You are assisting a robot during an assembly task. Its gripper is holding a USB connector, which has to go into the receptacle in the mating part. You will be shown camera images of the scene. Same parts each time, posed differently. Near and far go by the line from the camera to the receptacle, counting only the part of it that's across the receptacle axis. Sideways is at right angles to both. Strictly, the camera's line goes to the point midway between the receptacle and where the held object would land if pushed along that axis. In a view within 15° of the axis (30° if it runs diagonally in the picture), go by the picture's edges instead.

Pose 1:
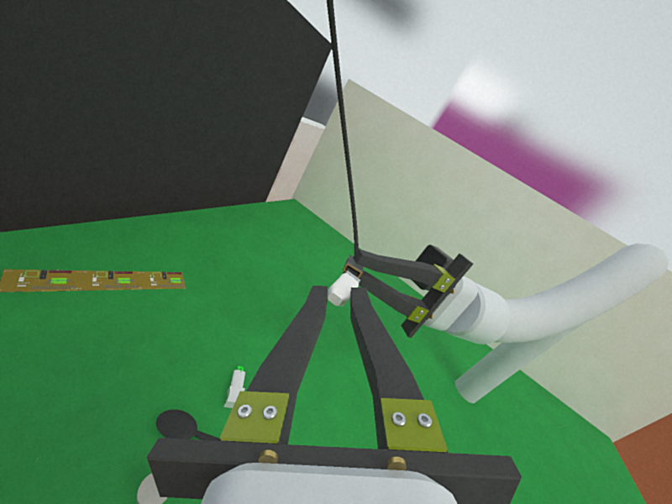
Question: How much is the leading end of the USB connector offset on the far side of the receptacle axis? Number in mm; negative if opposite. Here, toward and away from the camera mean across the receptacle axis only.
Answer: -0.9
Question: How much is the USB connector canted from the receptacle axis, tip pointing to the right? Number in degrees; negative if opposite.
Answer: 9
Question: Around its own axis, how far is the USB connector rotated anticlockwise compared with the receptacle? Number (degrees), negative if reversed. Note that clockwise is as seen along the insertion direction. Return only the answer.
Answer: -2
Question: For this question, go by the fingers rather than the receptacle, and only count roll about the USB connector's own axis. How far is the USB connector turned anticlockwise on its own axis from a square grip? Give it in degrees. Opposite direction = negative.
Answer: -31
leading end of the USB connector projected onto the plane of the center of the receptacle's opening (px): (354, 270)
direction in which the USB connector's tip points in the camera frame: [0.29, -0.20, 0.93]
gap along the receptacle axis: 15.1 mm

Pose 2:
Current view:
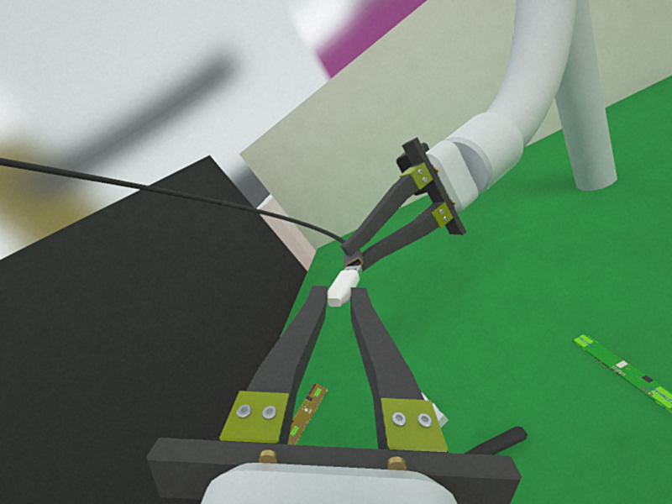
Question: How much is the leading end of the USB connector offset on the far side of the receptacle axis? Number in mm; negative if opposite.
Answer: -2.5
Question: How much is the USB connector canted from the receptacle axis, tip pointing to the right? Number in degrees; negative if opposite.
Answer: 17
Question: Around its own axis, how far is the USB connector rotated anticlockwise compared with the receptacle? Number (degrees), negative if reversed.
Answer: -20
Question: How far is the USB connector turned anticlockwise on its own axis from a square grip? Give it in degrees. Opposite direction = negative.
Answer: 16
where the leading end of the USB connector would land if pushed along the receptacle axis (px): (353, 261)
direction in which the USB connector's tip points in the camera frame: [0.32, -0.40, 0.86]
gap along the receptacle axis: 13.1 mm

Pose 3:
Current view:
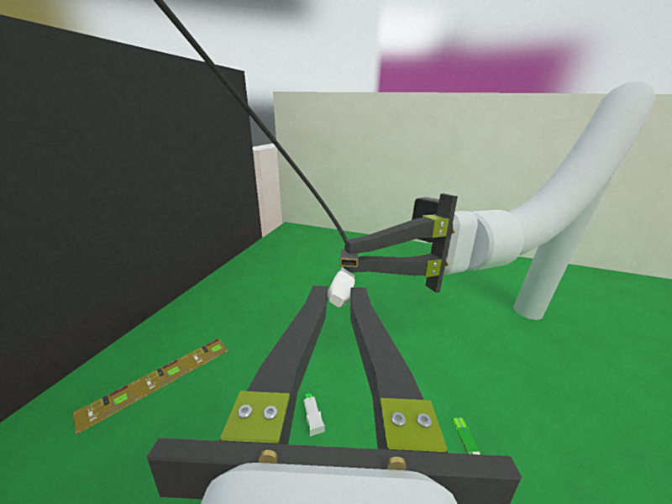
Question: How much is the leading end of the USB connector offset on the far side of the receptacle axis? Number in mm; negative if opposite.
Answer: 1.8
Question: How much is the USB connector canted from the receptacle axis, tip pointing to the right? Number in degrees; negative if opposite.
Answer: 7
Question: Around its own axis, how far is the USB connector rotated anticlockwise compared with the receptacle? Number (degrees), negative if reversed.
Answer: -29
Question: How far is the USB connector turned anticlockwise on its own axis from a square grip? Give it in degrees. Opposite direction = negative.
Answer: -30
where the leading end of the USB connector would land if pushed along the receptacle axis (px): (347, 264)
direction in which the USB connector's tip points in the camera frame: [0.18, -0.28, 0.94]
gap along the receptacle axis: 17.9 mm

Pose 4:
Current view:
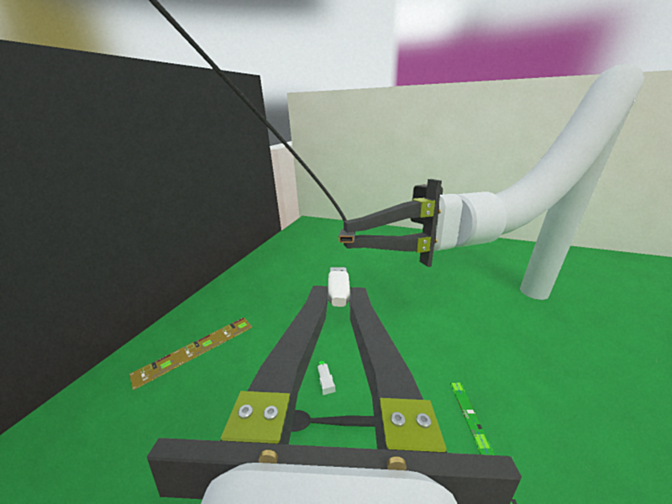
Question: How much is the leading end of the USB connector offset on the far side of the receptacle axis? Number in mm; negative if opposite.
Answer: 1.7
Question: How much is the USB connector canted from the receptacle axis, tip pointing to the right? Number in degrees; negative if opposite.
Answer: -7
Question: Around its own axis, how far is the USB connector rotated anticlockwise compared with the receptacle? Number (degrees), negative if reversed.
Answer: -3
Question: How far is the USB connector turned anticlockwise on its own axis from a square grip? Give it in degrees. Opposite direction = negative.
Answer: 0
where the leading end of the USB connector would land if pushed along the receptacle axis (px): (346, 240)
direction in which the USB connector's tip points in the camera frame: [0.00, -0.36, 0.93]
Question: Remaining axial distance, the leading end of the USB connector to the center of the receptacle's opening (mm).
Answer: Hard to tell from this far: about 60 to 88 mm. A closer look would help.

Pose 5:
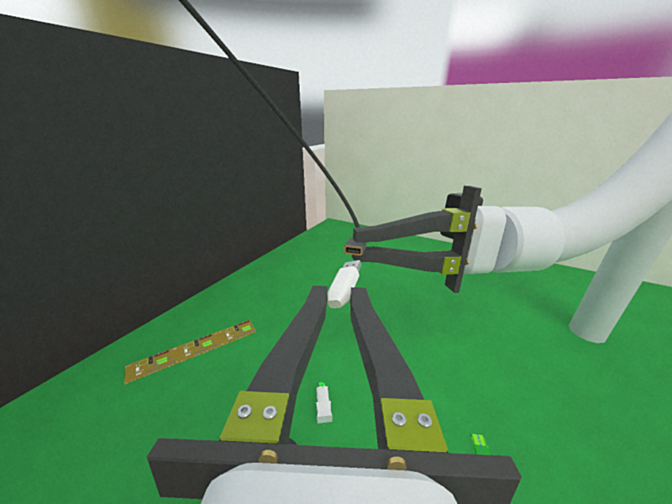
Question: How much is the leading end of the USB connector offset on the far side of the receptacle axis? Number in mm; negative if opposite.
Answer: 0.5
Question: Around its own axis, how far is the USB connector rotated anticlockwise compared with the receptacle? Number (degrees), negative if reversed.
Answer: 21
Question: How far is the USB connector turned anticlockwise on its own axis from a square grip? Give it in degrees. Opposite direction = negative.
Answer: 23
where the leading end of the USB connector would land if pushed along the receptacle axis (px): (358, 254)
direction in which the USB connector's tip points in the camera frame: [0.30, -0.51, 0.81]
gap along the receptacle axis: 21.1 mm

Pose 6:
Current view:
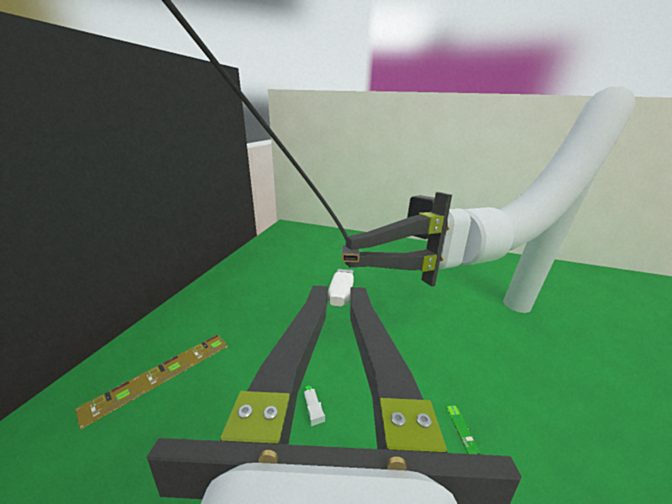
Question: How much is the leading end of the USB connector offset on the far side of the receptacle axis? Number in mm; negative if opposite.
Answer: -0.5
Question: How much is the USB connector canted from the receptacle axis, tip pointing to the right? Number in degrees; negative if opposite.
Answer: 7
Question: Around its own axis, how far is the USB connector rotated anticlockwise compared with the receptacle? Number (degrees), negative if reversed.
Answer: 0
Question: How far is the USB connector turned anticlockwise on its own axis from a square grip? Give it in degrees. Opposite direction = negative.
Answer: 0
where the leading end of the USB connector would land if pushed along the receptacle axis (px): (345, 257)
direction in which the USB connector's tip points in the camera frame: [0.15, -0.31, 0.94]
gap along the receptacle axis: 29.9 mm

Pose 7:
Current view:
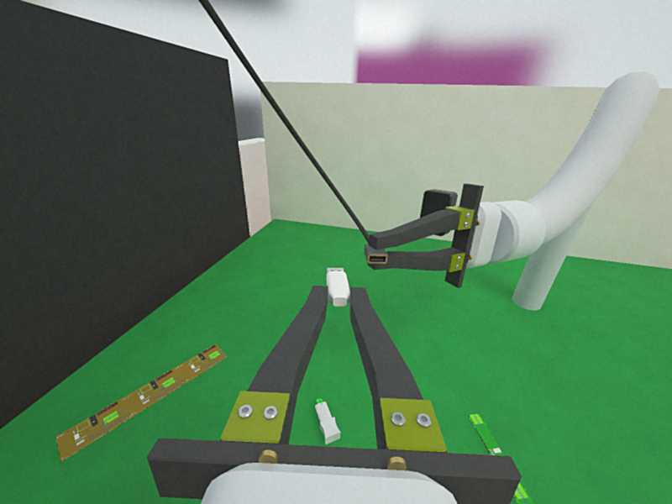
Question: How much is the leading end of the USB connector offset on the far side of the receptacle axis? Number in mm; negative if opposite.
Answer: 2.2
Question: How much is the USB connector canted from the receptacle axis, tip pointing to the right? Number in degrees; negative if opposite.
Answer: -3
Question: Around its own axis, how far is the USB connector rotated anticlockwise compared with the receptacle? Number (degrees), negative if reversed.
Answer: 0
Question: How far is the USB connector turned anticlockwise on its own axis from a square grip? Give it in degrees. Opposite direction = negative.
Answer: 0
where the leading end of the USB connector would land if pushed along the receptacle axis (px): (335, 270)
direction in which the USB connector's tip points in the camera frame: [-0.07, -0.36, 0.93]
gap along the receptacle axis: 0.5 mm

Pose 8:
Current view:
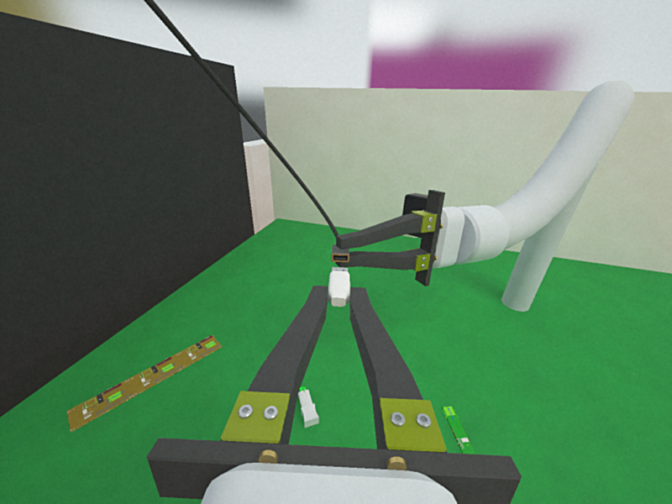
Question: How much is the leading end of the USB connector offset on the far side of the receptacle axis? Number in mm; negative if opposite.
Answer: 0.0
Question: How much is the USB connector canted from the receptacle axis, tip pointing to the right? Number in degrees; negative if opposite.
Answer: 0
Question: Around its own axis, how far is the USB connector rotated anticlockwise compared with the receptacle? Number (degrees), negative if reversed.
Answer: 0
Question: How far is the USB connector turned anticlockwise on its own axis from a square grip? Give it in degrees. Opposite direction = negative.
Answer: 0
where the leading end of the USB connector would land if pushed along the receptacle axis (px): (340, 257)
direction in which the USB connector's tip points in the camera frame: [0.03, -0.36, 0.93]
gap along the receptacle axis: 24.4 mm
